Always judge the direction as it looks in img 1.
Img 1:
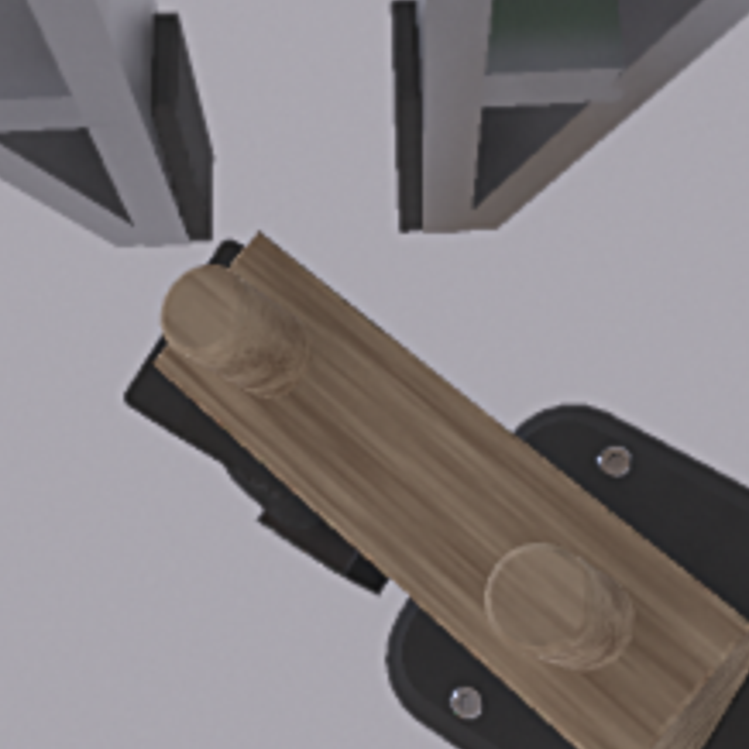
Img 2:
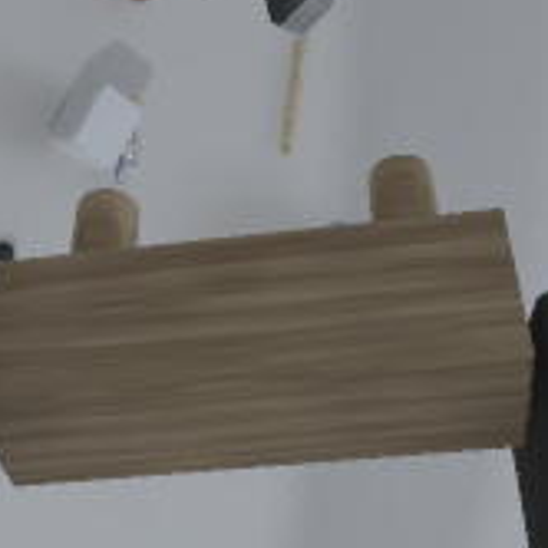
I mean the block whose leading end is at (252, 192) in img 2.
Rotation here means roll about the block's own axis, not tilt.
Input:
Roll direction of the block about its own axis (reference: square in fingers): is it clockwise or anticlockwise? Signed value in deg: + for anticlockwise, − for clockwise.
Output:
-8.8

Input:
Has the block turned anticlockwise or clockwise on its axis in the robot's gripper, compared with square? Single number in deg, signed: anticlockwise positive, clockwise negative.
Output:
-8.8

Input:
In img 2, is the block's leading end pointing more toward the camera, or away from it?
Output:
Away
